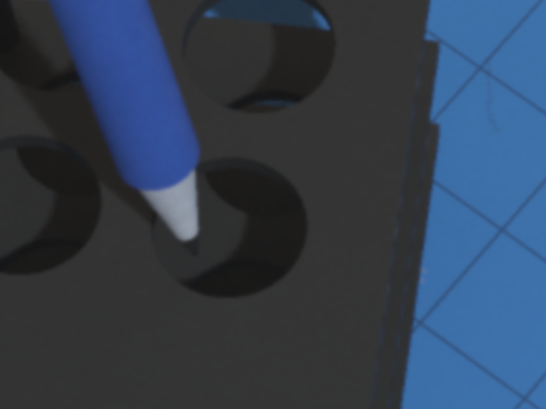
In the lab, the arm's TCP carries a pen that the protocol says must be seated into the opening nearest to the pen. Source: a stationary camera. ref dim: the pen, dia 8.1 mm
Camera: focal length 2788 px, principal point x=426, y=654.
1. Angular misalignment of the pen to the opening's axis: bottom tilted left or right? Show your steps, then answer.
Bottom at x=194, y=252
30 mm back along its center line: x=126, y=74
If it were straight, that would be at x=167, y=103
The difference has a component of 34.8 px left
At about 10.95 px/mm, that's 34.8 / 10.95 = 3.2 mm
Its upper end leans asin(3.2 / 30) = 6° that way, so its bottom points right
Answer: Right
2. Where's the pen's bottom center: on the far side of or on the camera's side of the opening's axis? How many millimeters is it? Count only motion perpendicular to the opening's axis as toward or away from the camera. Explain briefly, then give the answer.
Bottom at x=194, y=252, opening at x=229, y=227
Gap along the axis ≈ 2.0 mm
Pushed straight in, it lands at x=196, y=261
Its miss has a component of 29.1 px towards the camera
Scale that way ≈ 8.79 px/mm
Offset = 29.1 / 8.79 = 3.3 mm
Answer: Camera's side, 3.3 mm
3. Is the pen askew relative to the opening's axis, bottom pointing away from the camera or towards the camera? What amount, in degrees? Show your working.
Bottom at x=194, y=252
30 mm back along its center line: x=126, y=74
If it were straight, that would be at x=167, y=103
The difference has a component of 37.5 px away from the camera
At about 9.63 px/mm, that's 37.5 / 9.63 = 3.9 mm
Its upper end leans asin(3.9 / 30) = 7° that way, so its bottom points towards the camera
Answer: Towards, 7°
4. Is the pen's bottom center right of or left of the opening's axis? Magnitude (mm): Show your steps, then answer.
Bottom at x=194, y=252, opening at x=229, y=227
Gap along the axis ≈ 2.0 mm
Pushed straight in, it lands at x=196, y=261
Its miss has a component of 37.9 px left
Scale that way ≈ 9.79 px/mm
Offset = 37.9 / 9.79 = 3.9 mm
Answer: Left, 3.9 mm
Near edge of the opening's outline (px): x=241, y=296
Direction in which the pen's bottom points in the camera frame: [0.13, 0.42, 0.90]
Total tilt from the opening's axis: 10°
